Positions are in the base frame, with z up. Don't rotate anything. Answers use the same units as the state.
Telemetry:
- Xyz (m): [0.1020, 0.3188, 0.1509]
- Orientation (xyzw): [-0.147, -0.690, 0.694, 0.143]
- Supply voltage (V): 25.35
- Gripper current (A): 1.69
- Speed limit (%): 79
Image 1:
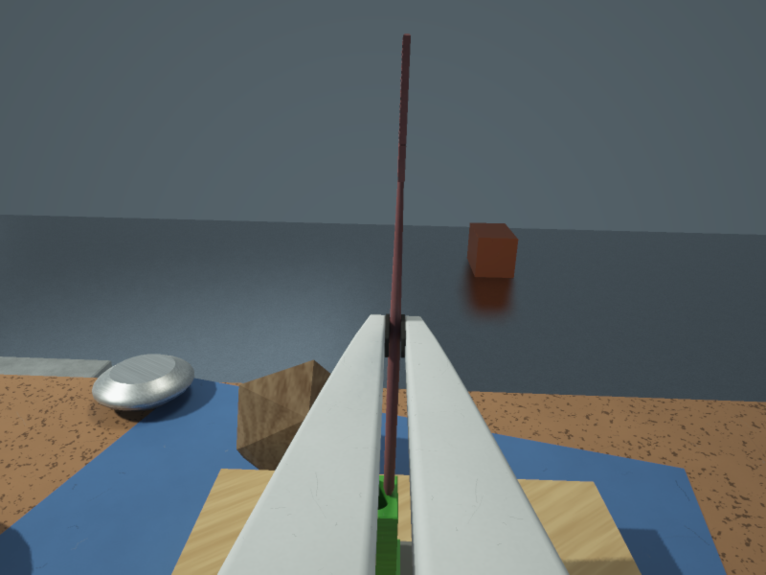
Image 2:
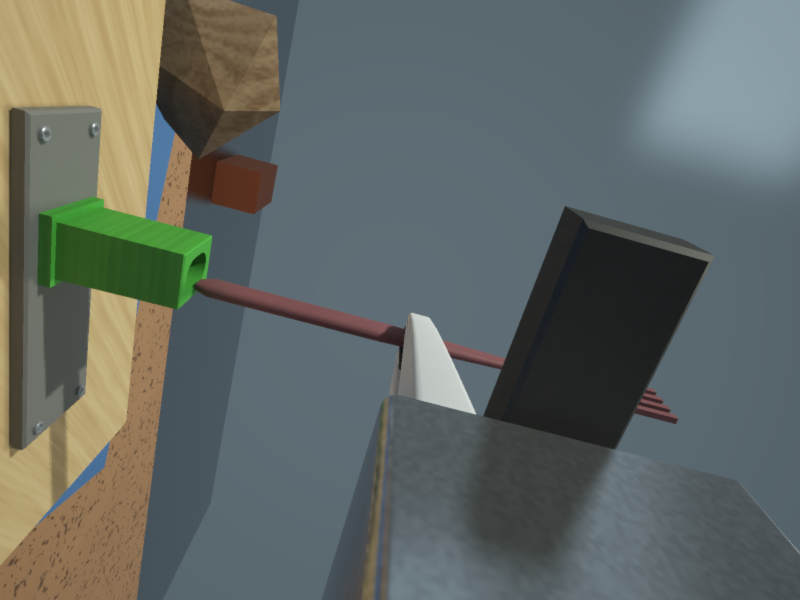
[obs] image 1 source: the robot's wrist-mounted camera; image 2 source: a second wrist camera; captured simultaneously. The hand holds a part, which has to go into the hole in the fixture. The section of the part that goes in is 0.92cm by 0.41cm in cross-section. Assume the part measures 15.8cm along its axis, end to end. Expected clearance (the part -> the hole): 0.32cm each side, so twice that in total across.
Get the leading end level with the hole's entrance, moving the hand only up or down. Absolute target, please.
[0.1020, 0.3188, 0.1504]
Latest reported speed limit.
79%
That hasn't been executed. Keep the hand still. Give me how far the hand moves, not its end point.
[0.0000, 0.0000, 0.0000]
